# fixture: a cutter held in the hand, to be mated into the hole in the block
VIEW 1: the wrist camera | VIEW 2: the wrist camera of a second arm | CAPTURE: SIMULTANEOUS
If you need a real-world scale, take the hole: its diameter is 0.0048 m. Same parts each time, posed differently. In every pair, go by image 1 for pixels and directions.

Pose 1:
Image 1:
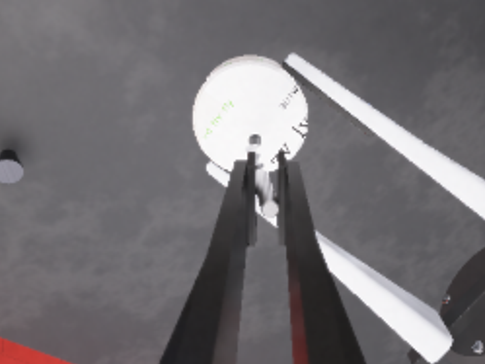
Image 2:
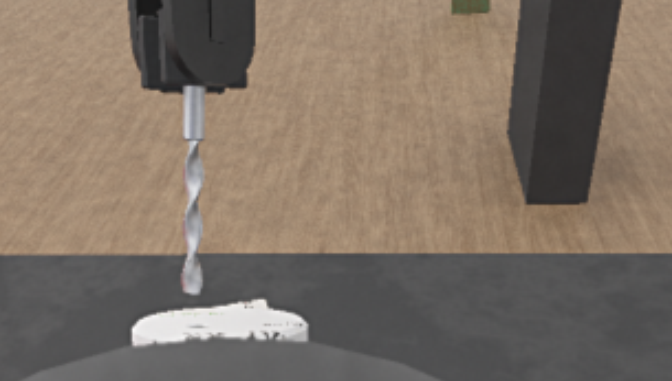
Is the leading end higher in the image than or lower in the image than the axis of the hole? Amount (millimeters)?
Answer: 0 mm

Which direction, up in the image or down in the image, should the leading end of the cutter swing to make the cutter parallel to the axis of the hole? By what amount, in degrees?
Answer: 0°
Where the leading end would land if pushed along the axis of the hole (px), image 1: (251, 142)

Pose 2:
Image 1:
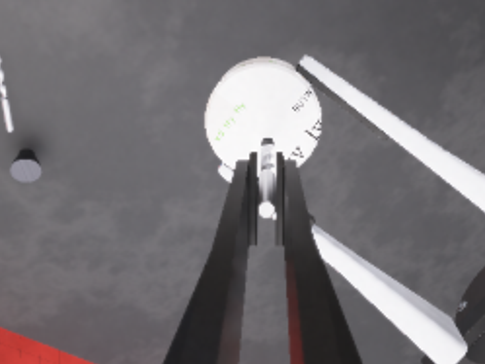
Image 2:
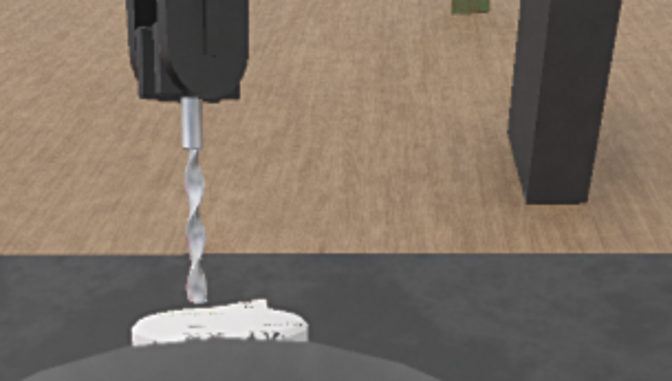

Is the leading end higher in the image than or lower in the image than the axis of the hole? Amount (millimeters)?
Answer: 0 mm

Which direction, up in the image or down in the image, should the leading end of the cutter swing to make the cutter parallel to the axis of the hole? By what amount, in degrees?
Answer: 0°
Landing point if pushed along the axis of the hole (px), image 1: (267, 143)

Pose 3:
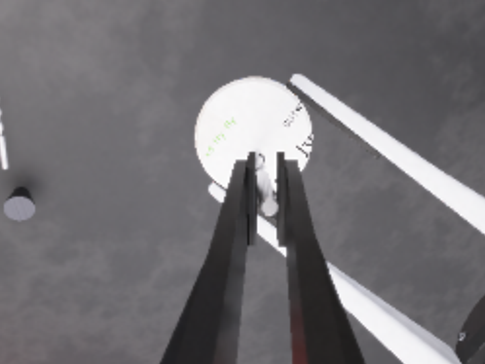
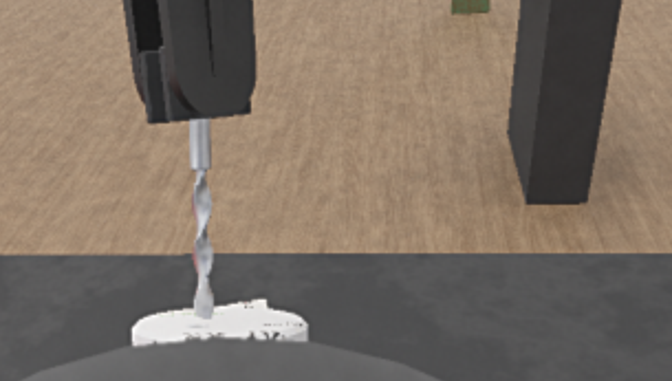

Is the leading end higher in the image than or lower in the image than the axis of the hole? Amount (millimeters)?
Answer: Higher, 3 mm

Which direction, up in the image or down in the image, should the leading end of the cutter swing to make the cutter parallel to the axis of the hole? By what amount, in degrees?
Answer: Down, 4°
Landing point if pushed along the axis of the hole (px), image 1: (254, 151)

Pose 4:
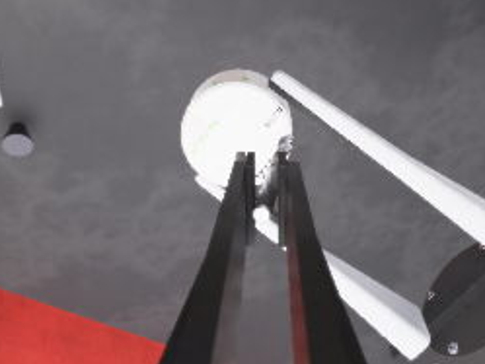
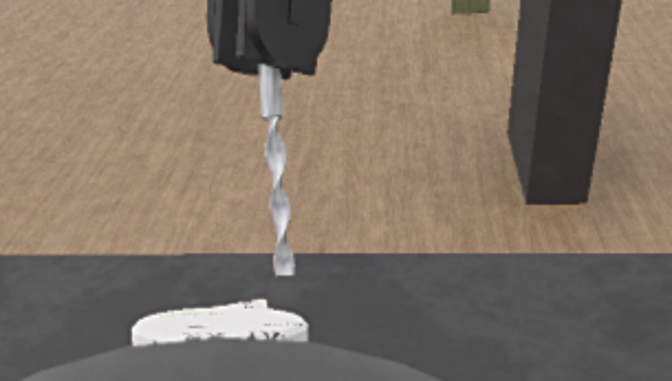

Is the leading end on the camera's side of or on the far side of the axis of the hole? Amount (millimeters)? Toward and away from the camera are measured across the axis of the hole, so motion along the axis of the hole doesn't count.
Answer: Camera's side, 12 mm

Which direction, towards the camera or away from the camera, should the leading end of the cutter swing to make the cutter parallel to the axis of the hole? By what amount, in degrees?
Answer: Towards, 1°
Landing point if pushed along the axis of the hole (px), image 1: (285, 126)
